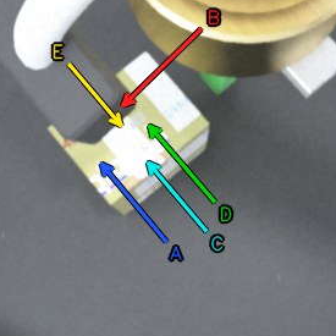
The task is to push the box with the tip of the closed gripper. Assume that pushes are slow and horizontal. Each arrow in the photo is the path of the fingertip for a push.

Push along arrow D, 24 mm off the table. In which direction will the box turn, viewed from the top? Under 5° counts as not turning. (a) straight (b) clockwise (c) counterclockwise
c
